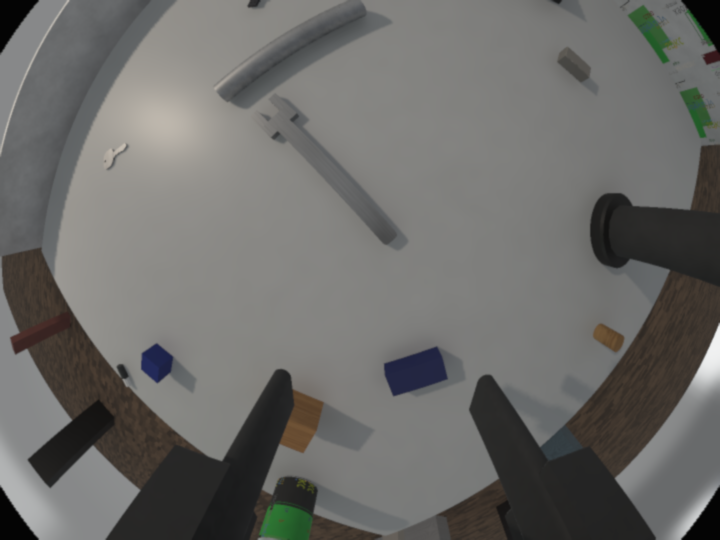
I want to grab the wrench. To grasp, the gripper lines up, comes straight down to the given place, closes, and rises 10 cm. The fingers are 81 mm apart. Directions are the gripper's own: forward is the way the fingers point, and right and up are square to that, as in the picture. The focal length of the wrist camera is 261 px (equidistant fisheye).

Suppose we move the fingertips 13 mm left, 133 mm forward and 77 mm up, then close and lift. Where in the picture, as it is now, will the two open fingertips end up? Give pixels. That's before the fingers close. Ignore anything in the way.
(320, 213) and (414, 217)

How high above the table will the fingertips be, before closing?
5 mm

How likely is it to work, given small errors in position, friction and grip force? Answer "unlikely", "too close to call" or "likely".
likely

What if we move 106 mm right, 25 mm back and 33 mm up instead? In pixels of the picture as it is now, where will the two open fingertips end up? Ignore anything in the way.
(568, 353) and (658, 334)

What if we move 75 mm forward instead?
(322, 324) and (436, 329)

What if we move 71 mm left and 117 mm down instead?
(222, 485) and (326, 508)

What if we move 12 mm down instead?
(295, 408) and (466, 412)
